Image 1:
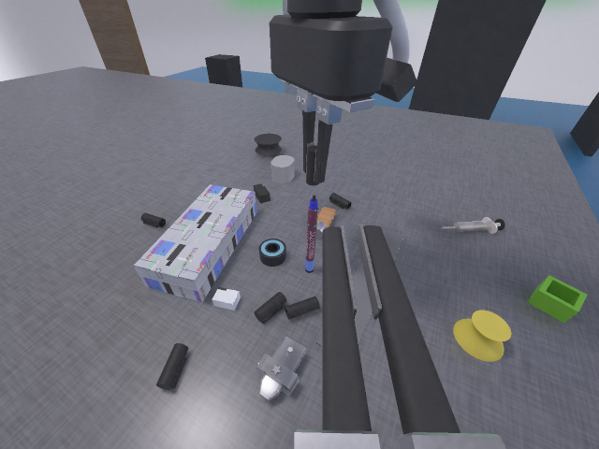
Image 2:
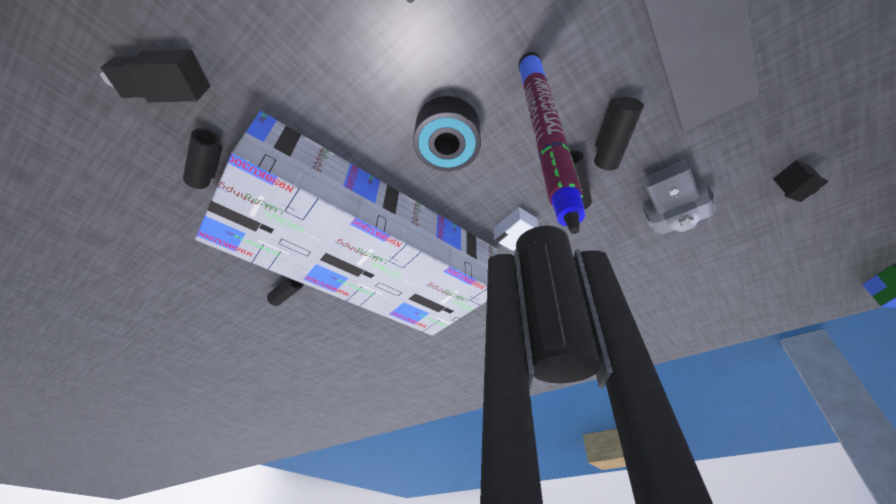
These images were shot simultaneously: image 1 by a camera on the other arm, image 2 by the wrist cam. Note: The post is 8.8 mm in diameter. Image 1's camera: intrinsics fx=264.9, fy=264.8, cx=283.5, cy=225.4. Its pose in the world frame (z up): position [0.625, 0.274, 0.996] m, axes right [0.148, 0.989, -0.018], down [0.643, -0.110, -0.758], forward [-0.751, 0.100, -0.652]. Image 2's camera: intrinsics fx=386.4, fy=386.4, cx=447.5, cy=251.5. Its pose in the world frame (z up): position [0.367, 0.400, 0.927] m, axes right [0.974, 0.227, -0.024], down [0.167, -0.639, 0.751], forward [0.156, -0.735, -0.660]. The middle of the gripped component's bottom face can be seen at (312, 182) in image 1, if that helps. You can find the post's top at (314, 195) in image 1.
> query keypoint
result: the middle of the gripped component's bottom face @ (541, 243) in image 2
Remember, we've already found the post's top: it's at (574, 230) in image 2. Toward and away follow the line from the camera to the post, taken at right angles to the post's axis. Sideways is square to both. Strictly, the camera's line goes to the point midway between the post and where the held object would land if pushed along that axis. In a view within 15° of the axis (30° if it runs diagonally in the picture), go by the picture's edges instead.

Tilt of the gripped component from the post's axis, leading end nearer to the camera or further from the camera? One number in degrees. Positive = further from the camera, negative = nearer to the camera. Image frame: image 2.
0

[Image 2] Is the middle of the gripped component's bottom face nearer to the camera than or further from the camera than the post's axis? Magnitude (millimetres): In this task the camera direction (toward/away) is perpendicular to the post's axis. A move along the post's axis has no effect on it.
7 mm nearer

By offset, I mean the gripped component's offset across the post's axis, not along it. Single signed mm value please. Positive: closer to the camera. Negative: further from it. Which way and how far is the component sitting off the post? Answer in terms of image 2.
7

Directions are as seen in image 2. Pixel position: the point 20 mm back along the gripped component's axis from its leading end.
(553, 308)

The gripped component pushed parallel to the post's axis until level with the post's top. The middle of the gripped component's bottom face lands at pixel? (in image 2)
(537, 221)

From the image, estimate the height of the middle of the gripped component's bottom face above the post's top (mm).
8

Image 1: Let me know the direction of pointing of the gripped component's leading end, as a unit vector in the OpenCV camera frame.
[0.02, 0.76, 0.65]

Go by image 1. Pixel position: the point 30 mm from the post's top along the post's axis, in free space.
(316, 167)

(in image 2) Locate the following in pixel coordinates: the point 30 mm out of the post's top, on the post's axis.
(600, 323)

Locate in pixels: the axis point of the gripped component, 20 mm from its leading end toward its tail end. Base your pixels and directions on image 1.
(314, 163)

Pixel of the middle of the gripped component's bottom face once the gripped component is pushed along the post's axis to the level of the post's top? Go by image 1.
(312, 189)

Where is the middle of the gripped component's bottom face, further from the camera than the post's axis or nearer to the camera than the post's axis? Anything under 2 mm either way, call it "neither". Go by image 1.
Further
